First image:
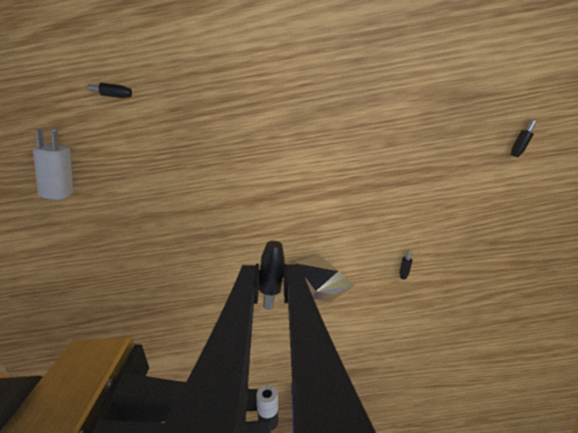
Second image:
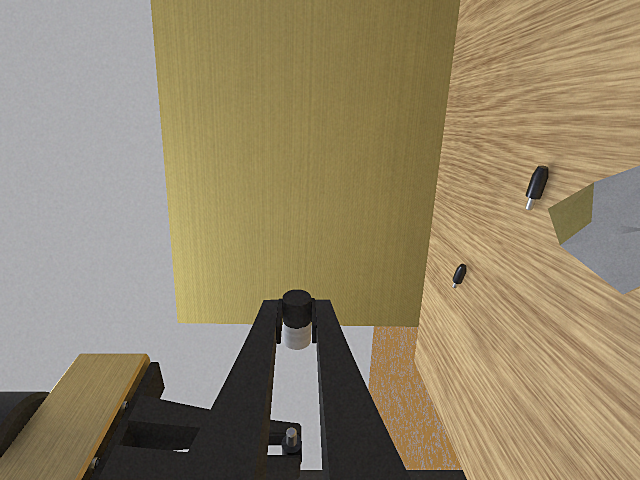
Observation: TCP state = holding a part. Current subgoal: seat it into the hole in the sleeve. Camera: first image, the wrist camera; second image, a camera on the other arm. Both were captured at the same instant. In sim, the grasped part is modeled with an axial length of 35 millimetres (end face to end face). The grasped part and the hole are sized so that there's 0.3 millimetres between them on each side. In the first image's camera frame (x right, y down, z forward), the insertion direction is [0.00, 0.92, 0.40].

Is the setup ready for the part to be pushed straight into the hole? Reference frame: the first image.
Not yet. Tilt the part's rear end 6.2° left, pivoting on its tip. Move the part 2 mm left and 4 mm away from the camera. Then push it straight in.
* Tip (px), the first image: [268, 307]
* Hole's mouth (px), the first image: [267, 393]
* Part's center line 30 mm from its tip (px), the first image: [273, 254]
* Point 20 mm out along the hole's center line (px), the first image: [266, 367]
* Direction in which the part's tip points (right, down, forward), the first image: [-0.11, 0.91, 0.40]
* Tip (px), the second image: [291, 431]
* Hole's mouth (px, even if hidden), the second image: [297, 341]
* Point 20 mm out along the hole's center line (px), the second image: [297, 373]
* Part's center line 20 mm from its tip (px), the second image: [292, 451]
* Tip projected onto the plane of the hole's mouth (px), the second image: [289, 337]
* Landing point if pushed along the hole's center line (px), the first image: [271, 399]
